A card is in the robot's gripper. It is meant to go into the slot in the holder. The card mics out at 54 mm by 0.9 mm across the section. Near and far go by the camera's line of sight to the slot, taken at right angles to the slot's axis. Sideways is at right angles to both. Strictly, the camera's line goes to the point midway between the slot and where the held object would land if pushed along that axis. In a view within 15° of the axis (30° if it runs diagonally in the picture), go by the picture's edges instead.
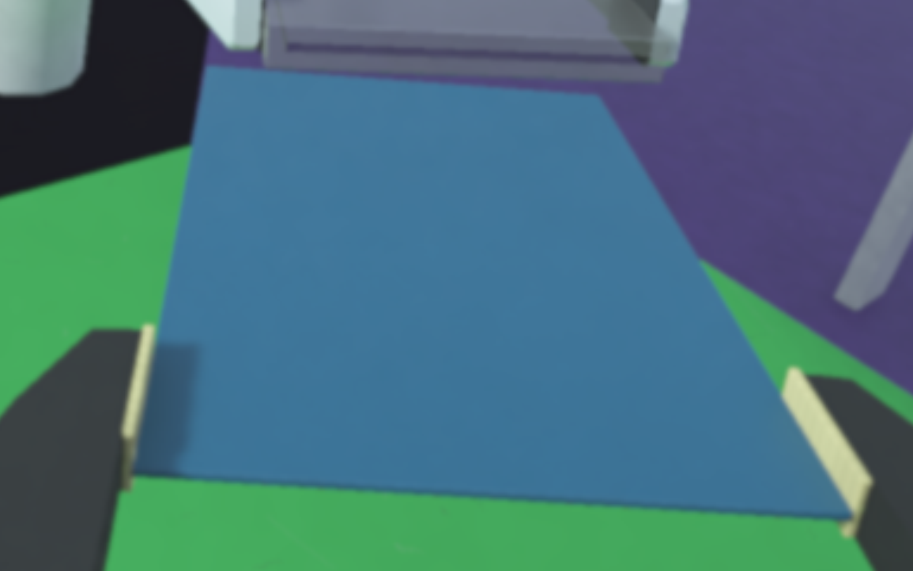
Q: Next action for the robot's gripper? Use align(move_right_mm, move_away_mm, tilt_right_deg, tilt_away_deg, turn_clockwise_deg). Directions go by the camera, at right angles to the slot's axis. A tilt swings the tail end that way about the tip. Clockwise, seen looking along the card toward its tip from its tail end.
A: align(10.4, 6.1, 3, 3, -1)

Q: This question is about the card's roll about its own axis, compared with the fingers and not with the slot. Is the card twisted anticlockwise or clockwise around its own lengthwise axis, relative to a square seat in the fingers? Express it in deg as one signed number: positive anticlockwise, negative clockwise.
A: 0
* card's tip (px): (403, 83)
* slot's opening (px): (470, 54)
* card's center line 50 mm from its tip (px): (443, 260)
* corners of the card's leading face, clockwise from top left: (217, 66), (588, 94), (587, 100), (216, 72)
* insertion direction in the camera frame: [-0.08, -0.39, 0.92]
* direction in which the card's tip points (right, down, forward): [-0.01, -0.38, 0.92]
